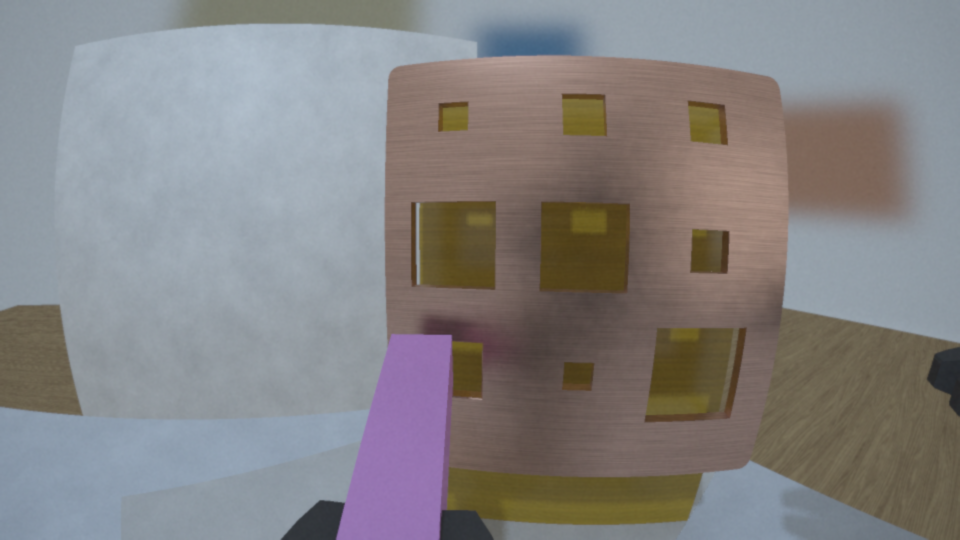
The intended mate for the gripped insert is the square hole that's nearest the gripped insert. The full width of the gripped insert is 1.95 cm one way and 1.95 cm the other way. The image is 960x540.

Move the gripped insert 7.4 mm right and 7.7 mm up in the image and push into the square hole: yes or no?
No. That move goes the wrong way. Tilt the gripped insert's rear end 10° left and 19° up in the image, pivoting on its tip. Move the gripped insert 7.4 mm right and 7.7 mm down in the image. Then slide it straight in.

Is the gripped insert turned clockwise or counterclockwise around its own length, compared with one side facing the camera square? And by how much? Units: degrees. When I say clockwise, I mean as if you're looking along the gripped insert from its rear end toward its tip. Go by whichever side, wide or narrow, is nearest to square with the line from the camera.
11° counterclockwise
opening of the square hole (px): (452, 369)
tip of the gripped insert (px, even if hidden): (423, 357)
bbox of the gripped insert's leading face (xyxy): [393, 334, 451, 379]
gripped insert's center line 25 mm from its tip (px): (415, 410)
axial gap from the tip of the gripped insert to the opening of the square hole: 10.8 mm
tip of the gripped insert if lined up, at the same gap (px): (445, 380)
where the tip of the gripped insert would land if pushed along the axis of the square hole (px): (432, 348)
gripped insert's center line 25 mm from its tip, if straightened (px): (396, 385)
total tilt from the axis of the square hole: 22°
